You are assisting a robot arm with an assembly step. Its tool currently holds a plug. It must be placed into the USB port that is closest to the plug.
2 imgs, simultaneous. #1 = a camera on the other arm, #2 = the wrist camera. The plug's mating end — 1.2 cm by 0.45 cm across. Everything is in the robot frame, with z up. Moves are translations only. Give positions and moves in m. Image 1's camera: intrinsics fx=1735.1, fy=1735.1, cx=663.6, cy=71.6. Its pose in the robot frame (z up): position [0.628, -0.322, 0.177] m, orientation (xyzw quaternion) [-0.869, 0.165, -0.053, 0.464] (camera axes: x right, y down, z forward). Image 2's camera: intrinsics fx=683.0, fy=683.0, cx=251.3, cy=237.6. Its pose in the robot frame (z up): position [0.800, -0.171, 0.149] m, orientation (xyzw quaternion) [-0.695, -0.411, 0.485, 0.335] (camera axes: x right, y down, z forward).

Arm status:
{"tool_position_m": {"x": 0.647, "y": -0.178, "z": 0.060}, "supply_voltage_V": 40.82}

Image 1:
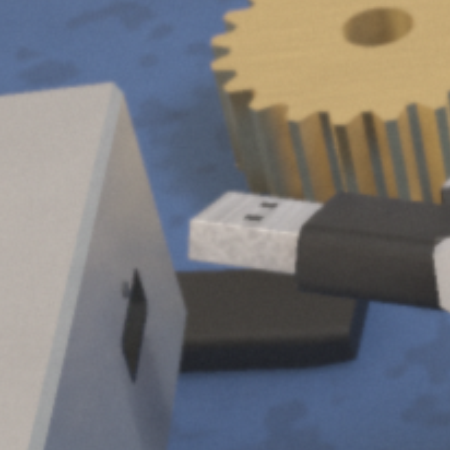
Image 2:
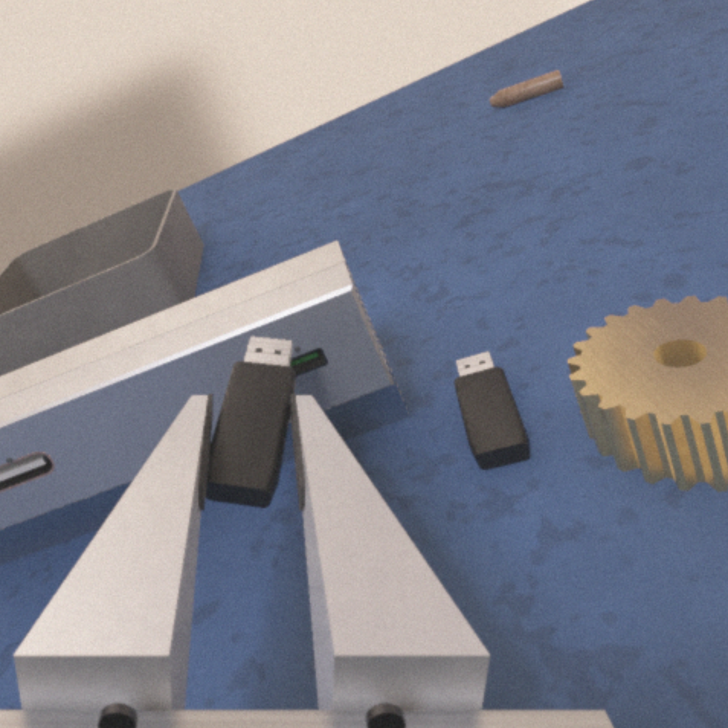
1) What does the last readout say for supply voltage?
40.82 V
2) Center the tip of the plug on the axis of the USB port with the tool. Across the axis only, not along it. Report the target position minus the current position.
{"x": 0.001, "y": 0.004, "z": -0.016}
